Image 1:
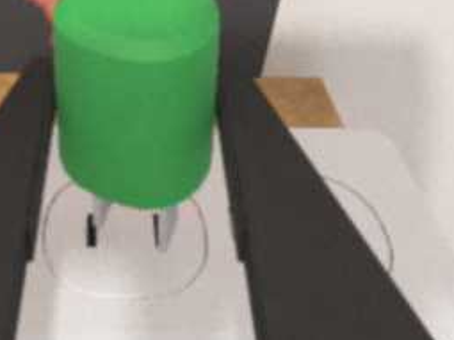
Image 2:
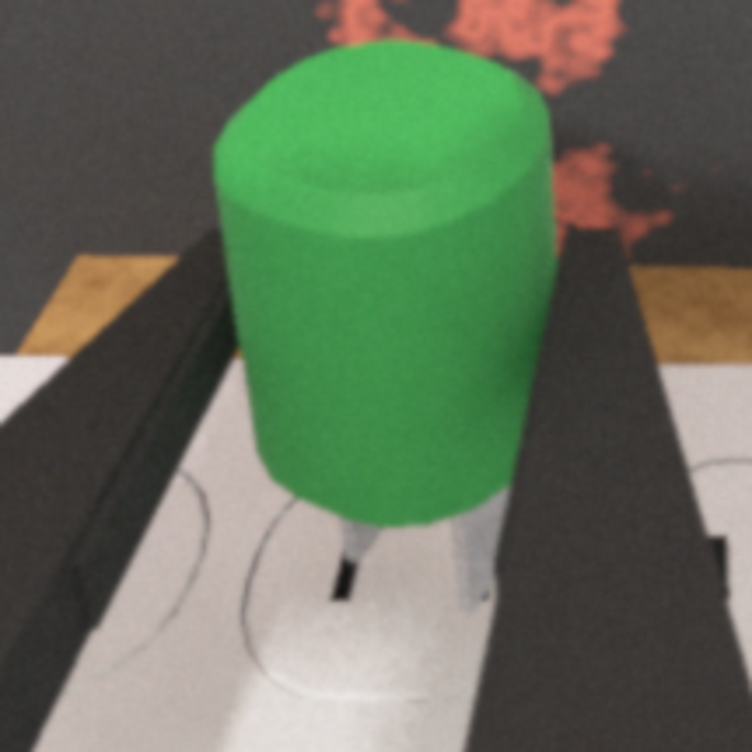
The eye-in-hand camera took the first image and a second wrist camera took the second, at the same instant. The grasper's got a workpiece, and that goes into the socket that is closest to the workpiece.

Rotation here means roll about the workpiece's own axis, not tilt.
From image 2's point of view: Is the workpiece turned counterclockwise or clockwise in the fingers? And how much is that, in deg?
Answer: clockwise, 22°

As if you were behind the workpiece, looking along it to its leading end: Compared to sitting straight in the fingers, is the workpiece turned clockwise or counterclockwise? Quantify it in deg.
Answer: clockwise, 22°

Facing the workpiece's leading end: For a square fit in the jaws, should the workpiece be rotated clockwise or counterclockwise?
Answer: clockwise
